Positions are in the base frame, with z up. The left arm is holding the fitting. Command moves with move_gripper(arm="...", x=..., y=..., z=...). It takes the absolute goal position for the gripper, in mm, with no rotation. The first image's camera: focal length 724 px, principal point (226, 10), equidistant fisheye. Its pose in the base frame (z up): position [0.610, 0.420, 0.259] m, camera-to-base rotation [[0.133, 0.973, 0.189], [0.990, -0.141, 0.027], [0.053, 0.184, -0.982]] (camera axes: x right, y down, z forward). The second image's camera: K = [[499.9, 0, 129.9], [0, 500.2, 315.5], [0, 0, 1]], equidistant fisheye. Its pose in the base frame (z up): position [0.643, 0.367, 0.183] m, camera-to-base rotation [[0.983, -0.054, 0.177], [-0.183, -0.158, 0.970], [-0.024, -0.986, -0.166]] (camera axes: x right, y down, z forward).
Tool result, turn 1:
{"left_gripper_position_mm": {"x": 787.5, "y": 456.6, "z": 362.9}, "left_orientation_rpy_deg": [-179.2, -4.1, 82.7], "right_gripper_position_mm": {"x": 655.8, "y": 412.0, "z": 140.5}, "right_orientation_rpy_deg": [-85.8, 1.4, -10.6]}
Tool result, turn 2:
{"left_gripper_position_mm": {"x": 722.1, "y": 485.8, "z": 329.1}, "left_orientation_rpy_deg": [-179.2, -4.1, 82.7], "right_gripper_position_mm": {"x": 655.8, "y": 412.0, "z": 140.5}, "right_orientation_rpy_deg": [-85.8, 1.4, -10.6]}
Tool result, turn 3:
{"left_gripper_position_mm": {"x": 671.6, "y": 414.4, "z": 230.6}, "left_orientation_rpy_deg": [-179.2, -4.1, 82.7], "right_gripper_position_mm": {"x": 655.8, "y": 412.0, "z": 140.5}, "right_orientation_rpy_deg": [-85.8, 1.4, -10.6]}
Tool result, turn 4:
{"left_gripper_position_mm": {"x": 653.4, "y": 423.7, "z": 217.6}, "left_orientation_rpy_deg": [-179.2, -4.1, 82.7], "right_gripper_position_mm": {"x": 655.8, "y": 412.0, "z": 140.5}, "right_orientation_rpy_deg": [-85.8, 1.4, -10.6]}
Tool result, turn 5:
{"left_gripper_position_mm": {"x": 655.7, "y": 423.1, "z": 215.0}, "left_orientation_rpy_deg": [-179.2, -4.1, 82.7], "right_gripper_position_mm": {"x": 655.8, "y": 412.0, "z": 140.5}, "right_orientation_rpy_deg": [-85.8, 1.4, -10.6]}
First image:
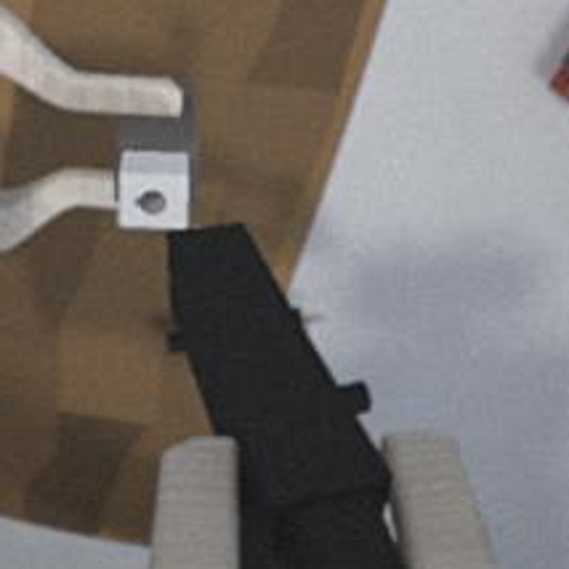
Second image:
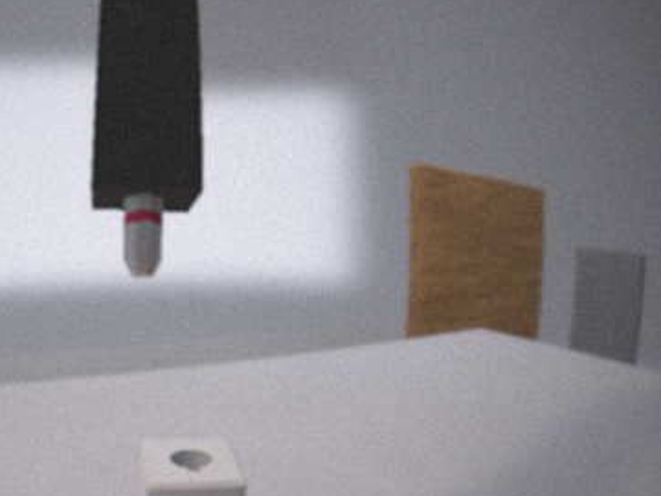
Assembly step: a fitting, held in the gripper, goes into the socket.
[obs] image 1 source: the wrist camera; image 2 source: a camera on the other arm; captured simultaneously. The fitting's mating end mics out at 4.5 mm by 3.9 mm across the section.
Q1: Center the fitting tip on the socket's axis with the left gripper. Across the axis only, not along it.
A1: move_gripper(arm="left", x=659.2, y=417.0, z=214.9)
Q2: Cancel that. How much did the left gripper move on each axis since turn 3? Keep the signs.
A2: {"x": -15.9, "y": 8.7, "z": -15.6}
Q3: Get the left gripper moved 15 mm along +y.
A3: move_gripper(arm="left", x=655.7, y=438.1, z=215.0)
